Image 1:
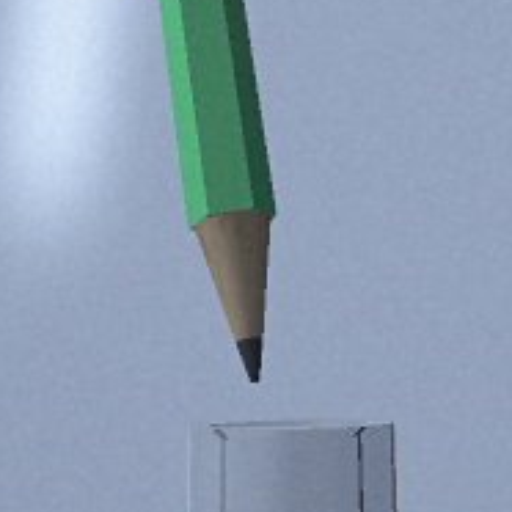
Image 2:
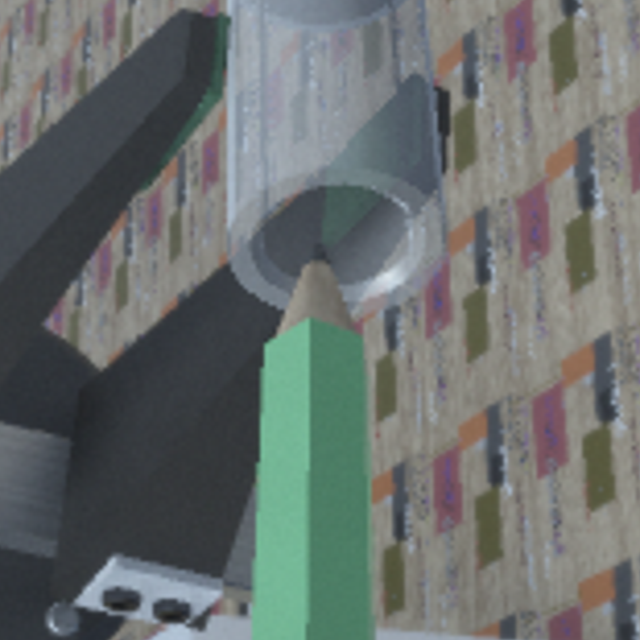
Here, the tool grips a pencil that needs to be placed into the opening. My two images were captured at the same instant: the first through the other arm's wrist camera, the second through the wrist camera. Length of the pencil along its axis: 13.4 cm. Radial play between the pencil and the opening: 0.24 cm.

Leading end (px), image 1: [255, 382]
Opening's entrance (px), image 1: [290, 423]
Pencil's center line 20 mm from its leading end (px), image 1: [231, 211]
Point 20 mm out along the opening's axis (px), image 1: [287, 239]
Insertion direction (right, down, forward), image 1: [0.02, 0.97, -0.22]
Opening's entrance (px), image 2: [337, 245]
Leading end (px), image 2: [318, 247]
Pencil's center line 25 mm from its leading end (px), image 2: [316, 407]
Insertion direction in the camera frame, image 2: [-0.03, -0.64, 0.77]
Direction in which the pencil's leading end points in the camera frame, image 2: [0.00, -0.44, 0.90]
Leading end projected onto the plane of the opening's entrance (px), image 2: [316, 214]
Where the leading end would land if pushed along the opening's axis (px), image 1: [255, 423]
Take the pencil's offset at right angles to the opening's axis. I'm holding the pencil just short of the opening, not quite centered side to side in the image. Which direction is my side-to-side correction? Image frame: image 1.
Rightward.
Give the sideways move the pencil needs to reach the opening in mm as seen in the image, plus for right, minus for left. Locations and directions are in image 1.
+3.9 mm
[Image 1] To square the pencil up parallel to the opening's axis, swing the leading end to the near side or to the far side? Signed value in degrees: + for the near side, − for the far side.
-12
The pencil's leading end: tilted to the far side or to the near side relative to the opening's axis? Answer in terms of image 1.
Near side
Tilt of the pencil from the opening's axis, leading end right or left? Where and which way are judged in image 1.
Right
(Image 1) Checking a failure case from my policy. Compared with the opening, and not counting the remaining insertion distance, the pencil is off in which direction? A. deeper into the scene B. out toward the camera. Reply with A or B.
A
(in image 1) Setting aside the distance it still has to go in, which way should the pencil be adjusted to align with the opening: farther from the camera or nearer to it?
Nearer
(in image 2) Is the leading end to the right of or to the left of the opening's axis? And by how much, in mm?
2.0 mm left
